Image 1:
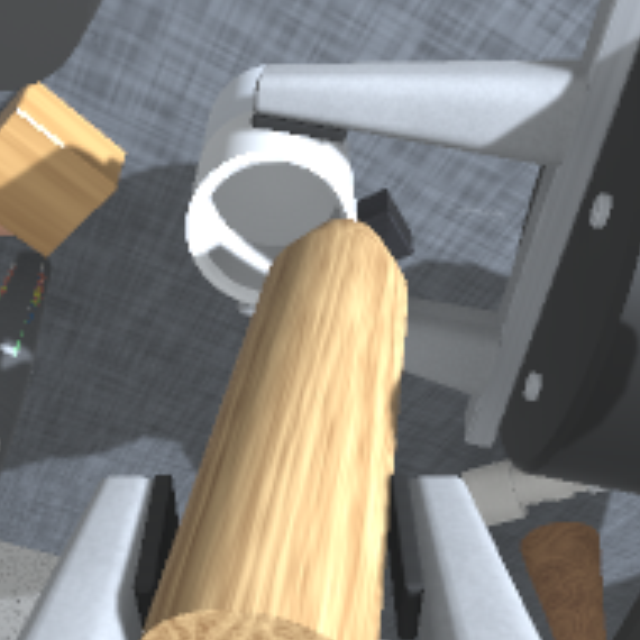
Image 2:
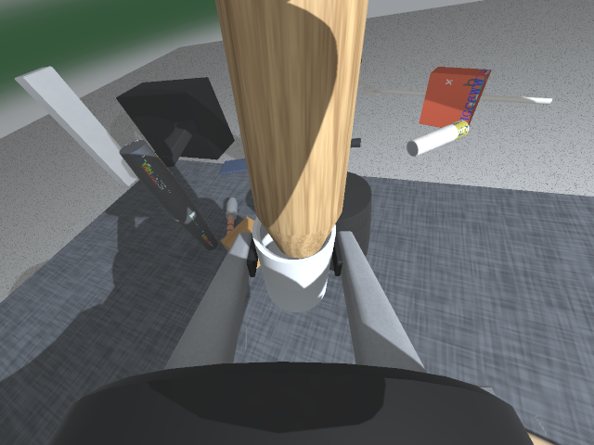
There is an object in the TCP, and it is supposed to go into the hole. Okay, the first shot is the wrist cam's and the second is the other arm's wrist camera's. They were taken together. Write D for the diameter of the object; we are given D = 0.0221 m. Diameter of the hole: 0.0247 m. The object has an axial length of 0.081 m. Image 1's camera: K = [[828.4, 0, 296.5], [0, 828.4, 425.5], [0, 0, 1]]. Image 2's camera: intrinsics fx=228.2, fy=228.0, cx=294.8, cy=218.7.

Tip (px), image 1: [344, 255]
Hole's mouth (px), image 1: [272, 234]
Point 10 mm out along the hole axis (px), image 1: [270, 263]
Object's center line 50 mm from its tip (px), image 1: [300, 458]
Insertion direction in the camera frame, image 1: [0.00, -0.65, 0.76]
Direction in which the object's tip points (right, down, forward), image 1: [0.15, -0.64, 0.75]
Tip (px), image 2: [299, 240]
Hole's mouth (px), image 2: [294, 227]
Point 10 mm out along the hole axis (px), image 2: [293, 207]
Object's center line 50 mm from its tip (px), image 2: [292, 7]
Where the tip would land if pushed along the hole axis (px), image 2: [300, 255]
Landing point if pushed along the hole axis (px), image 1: [342, 231]

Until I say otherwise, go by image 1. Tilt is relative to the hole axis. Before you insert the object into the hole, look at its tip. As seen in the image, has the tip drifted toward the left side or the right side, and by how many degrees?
The right side, 8 degrees

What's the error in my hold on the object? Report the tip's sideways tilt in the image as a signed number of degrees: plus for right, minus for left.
8°

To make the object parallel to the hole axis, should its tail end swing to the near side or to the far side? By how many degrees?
Far side, 1 degree
